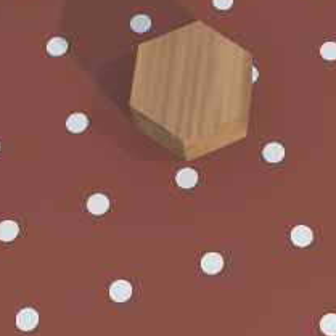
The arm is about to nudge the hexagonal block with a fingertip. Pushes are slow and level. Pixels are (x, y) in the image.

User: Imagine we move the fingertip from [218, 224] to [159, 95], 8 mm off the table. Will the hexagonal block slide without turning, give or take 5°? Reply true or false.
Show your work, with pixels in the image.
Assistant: In the image, it goes mostly up.
The center of mass is at [193, 91].
The push's line passes left of the center of mass.
Pushing up, left of the center of mass, turns it clockwise.
Answer: false
